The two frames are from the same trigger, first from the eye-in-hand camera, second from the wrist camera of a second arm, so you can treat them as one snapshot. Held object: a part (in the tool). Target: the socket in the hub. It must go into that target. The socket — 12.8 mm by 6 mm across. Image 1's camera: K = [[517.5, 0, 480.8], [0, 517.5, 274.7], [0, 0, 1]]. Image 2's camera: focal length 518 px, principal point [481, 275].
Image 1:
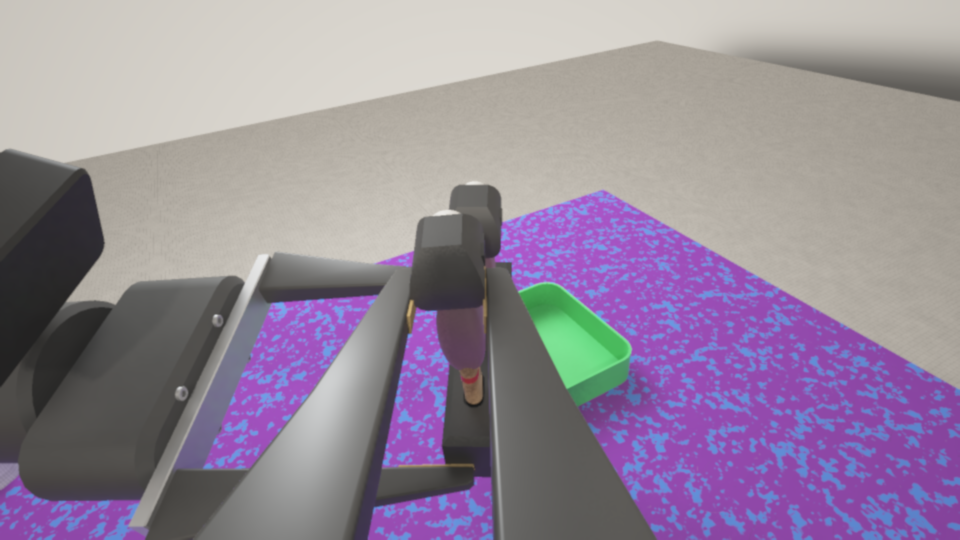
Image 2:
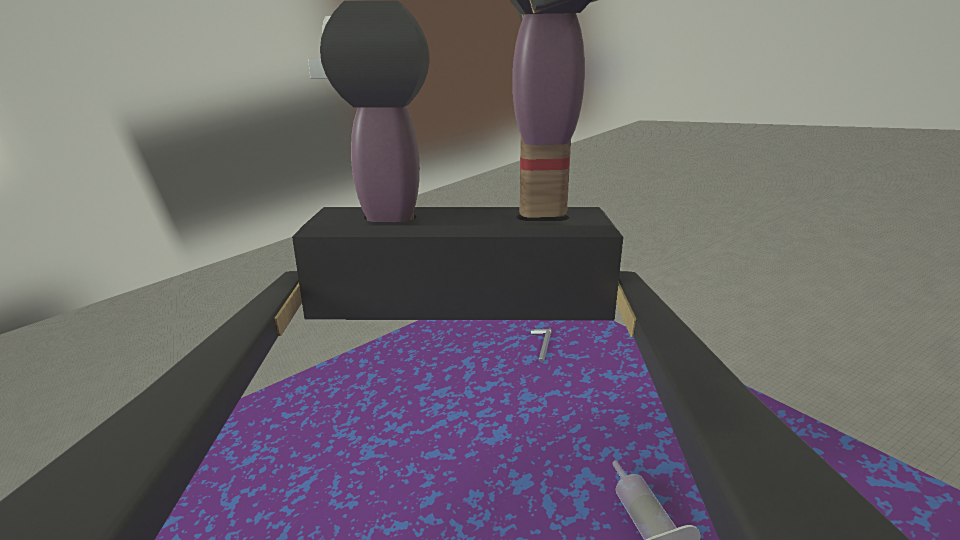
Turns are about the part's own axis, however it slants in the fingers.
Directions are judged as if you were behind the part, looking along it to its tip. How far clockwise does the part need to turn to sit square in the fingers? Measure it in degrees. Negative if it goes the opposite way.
-0.1

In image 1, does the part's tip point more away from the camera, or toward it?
away
